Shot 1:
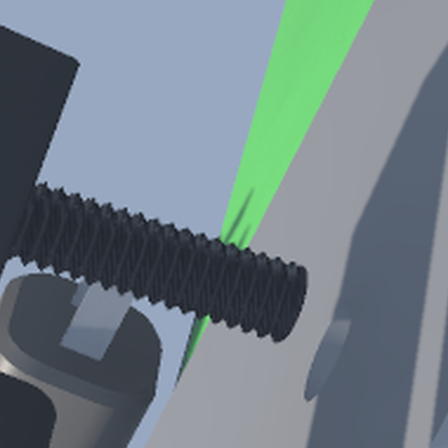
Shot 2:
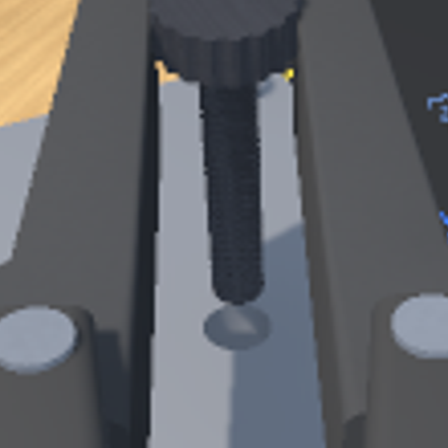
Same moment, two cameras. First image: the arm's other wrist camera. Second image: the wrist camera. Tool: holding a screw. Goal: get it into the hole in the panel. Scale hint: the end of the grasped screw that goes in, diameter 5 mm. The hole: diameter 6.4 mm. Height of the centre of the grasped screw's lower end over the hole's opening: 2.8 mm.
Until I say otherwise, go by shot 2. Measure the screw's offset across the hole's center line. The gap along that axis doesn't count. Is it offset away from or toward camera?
Away

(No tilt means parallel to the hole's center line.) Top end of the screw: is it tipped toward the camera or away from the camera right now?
toward

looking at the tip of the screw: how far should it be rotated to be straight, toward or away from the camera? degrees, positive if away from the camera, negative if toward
-7°

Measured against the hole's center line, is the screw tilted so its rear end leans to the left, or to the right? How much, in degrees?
1° left

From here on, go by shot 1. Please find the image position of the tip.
[292, 304]

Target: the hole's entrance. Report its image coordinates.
[328, 351]

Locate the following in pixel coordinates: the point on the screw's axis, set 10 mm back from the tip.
[134, 254]

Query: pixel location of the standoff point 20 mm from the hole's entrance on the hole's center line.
[11, 218]

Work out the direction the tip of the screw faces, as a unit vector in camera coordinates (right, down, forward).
[0.86, 0.34, 0.38]

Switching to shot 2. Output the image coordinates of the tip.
[238, 287]

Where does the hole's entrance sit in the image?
[237, 327]

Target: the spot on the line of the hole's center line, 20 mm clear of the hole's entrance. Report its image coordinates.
[232, 151]

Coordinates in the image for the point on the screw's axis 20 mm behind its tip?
[230, 125]

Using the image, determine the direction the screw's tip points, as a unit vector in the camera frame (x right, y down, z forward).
[0.03, 0.76, 0.65]

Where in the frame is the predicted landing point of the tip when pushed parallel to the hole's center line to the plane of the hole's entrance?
[238, 309]

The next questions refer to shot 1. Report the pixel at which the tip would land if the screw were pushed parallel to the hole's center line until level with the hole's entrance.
[334, 322]

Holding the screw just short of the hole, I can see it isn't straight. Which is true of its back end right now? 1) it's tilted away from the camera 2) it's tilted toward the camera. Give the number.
2

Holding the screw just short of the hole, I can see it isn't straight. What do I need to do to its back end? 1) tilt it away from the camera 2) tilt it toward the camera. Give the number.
1
